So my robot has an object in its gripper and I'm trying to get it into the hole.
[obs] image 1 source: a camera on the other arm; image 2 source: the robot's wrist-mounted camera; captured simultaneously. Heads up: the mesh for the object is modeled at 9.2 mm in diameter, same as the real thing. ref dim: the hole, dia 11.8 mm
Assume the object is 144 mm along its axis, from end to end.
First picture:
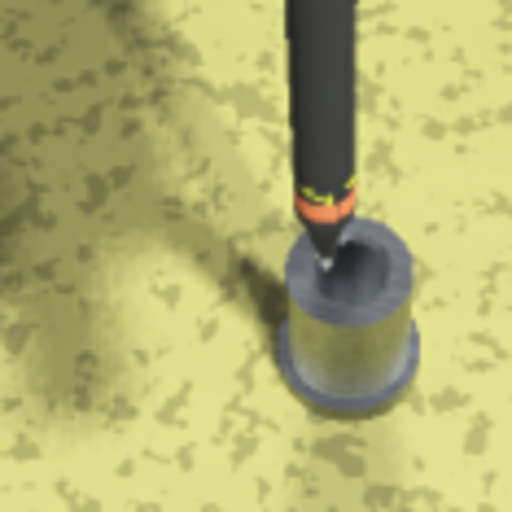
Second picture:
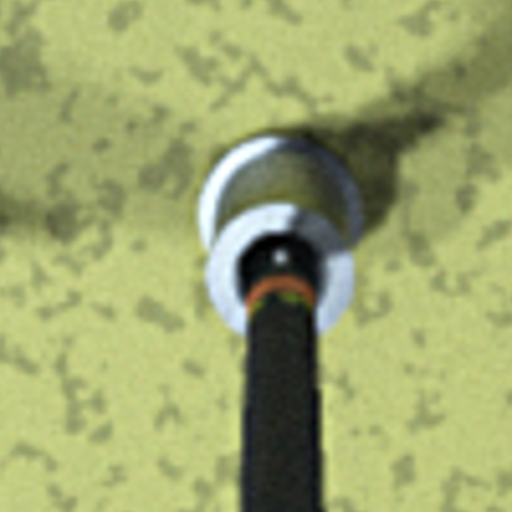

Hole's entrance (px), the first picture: (349, 269)
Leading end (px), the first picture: (325, 266)
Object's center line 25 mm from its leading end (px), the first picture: (324, 177)
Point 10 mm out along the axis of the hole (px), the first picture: (349, 236)
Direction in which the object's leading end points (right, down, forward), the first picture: [0.00, 0.55, 0.83]
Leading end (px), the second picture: (282, 256)
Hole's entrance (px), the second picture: (281, 276)
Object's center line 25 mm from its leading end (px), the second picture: (282, 324)
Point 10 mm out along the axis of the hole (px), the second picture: (281, 302)
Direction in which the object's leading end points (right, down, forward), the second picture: [-0.01, -0.53, 0.85]
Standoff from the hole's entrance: 2 mm
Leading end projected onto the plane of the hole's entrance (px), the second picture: (282, 250)
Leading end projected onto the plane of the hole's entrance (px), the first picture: (326, 274)
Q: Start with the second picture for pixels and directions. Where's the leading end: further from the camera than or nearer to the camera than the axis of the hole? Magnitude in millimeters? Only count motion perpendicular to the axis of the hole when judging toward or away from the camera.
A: 4 mm nearer
